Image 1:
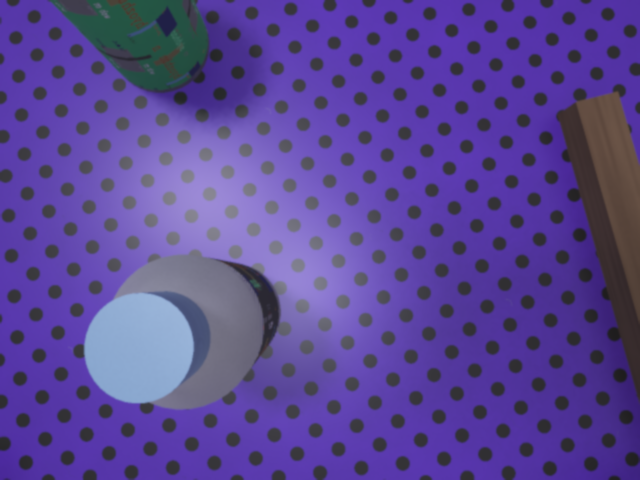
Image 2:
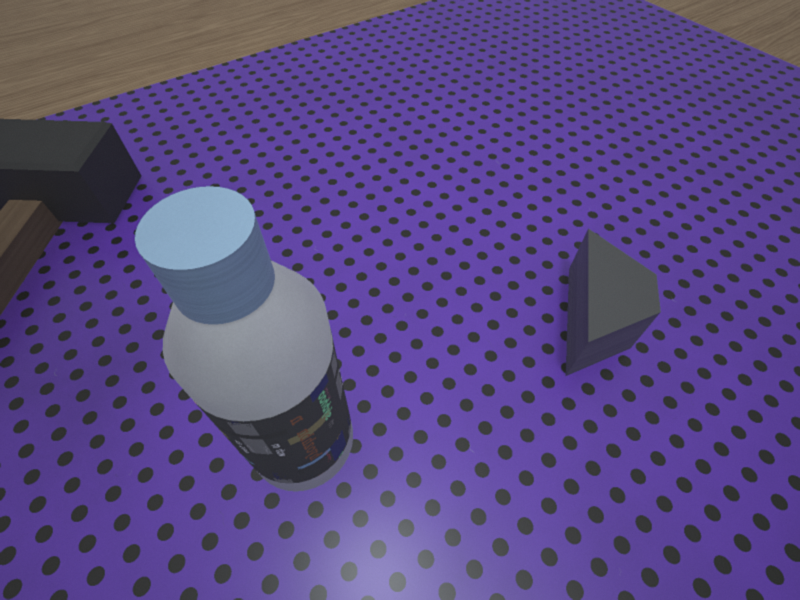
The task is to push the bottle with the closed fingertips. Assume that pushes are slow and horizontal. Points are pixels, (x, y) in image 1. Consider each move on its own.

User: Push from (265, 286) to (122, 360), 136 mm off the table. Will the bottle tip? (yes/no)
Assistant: yes

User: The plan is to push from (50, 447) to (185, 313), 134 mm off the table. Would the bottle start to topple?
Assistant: Yes.
